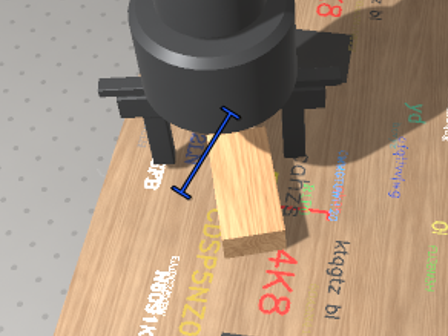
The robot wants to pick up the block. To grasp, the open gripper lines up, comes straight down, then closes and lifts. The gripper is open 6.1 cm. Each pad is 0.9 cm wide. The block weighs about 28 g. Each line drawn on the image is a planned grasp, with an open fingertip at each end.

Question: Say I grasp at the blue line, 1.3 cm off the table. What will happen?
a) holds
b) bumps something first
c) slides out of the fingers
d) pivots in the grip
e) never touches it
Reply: c
